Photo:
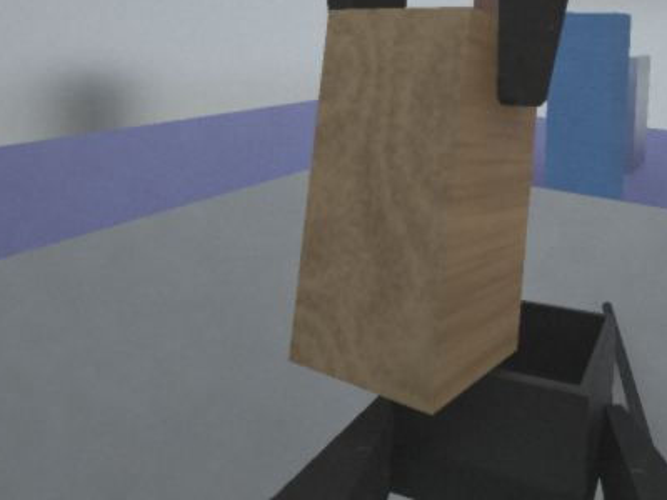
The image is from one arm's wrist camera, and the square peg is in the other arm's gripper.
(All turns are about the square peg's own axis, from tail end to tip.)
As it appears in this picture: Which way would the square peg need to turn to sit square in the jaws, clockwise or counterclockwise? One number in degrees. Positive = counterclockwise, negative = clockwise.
3
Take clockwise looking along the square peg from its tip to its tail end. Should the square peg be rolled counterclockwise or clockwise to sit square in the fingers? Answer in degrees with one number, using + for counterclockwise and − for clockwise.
-3
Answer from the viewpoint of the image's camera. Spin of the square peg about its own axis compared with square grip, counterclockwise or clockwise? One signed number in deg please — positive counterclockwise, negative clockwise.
-3
